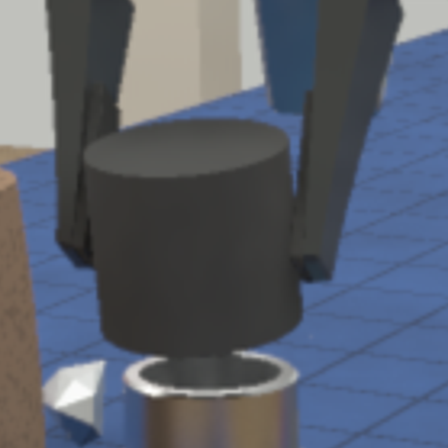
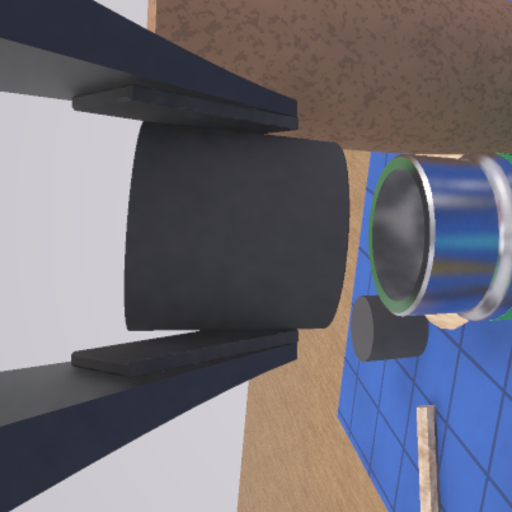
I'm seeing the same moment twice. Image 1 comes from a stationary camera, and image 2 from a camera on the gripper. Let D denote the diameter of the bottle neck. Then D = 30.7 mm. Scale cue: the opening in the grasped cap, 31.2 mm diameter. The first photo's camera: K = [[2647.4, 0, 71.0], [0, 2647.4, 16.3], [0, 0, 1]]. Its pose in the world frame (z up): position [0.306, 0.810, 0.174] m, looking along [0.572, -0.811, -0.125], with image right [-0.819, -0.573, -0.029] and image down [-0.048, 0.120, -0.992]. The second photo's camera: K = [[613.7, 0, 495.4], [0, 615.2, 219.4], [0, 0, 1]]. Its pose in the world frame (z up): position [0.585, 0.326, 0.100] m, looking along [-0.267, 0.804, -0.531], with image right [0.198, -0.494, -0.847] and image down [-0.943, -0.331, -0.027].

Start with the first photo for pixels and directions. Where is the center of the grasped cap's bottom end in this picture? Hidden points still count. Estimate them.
[201, 322]
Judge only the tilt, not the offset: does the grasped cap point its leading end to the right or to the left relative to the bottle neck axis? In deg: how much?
4° right
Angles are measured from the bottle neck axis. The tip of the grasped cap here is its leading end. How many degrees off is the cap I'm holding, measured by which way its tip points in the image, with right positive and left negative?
4°
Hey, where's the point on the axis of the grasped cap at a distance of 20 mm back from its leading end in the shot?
[191, 211]
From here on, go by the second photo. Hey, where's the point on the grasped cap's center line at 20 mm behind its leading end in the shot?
[213, 228]
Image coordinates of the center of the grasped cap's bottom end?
[329, 235]
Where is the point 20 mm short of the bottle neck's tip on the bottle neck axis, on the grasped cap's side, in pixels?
[287, 232]
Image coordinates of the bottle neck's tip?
[396, 234]
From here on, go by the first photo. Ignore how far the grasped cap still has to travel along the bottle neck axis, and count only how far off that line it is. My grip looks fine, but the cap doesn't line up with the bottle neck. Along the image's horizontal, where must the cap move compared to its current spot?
To the right of it.
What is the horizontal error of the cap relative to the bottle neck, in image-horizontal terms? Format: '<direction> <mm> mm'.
left 1.2 mm
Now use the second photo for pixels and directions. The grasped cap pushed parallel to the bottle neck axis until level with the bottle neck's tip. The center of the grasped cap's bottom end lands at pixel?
[382, 235]
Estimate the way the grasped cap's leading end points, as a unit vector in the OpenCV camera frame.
[0.90, 0.06, 0.43]
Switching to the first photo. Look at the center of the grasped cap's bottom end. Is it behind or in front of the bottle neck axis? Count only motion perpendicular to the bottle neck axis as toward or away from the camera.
in front
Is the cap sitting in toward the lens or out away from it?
in
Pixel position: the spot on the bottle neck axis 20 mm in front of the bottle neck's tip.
[207, 259]
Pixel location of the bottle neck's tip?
[210, 372]
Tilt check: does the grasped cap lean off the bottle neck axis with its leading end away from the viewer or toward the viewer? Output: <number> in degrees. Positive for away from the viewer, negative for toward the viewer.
6
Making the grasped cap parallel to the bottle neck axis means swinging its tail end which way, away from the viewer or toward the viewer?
away
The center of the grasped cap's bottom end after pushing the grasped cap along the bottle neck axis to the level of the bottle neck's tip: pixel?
[203, 382]
